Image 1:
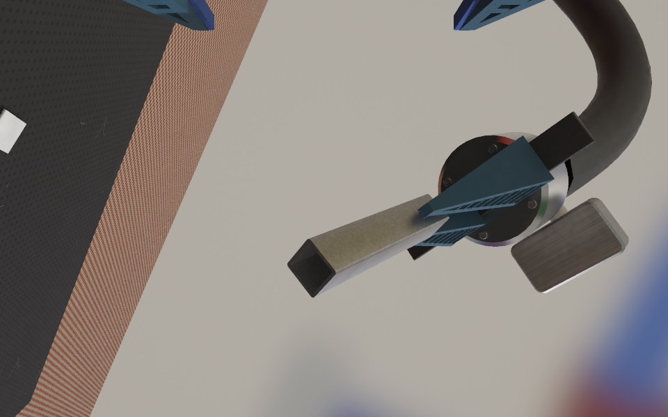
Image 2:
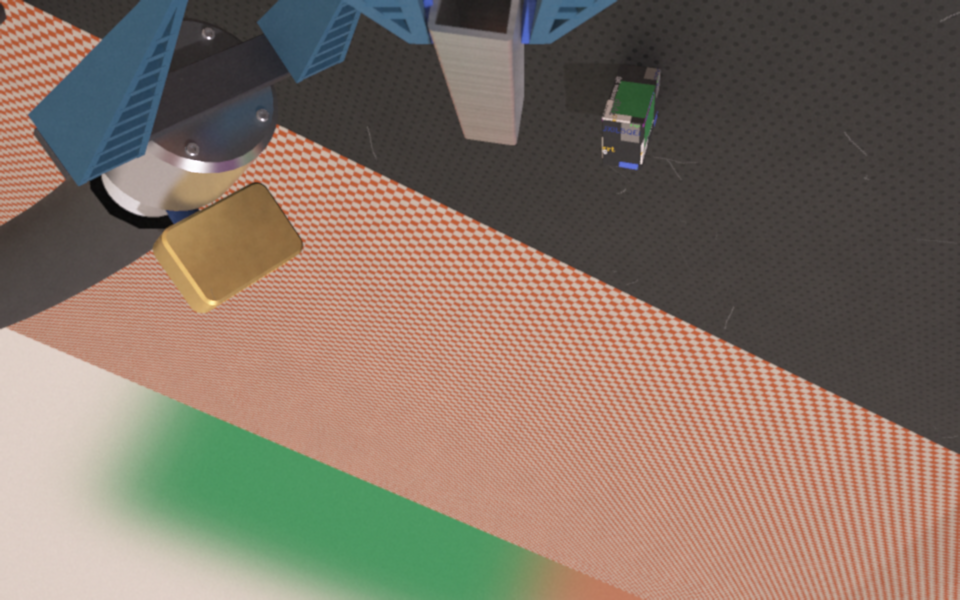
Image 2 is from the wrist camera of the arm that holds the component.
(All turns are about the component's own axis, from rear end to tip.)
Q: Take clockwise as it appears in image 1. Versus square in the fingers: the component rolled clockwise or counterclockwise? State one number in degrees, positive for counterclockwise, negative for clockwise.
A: +8.7
